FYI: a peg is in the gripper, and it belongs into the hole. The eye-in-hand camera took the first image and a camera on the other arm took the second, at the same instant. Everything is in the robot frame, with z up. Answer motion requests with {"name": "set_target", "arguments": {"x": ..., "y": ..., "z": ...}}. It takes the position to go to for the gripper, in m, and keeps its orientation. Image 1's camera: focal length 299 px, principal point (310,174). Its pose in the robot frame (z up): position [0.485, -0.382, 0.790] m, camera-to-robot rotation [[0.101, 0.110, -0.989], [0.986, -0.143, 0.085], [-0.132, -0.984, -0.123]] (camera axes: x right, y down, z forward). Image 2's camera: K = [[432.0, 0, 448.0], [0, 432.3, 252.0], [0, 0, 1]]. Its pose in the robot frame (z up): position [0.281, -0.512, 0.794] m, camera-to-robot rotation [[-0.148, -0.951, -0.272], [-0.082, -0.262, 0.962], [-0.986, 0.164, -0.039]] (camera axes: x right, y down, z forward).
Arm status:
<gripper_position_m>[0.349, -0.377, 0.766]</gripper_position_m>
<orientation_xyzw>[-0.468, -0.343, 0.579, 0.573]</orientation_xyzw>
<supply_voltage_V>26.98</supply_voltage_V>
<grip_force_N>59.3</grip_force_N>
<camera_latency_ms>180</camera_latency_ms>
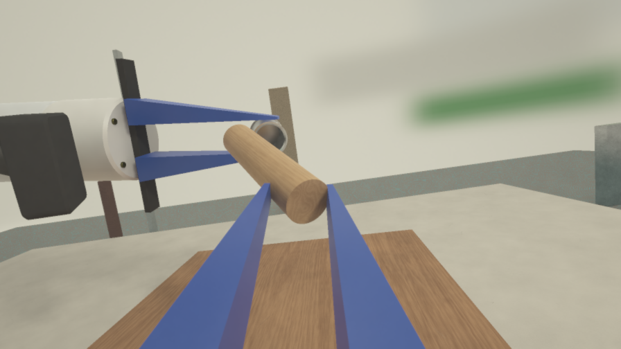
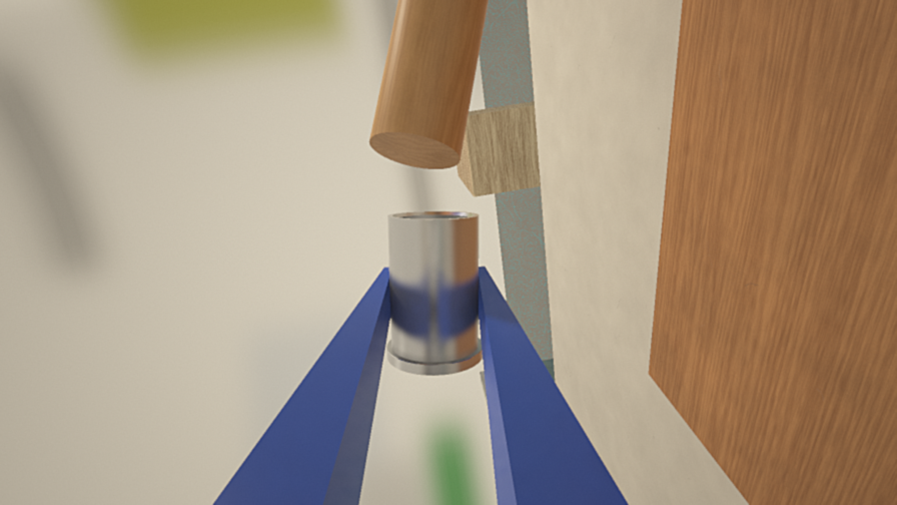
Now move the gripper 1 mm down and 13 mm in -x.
{"name": "set_target", "arguments": {"x": 0.336, "y": -0.377, "z": 0.765}}
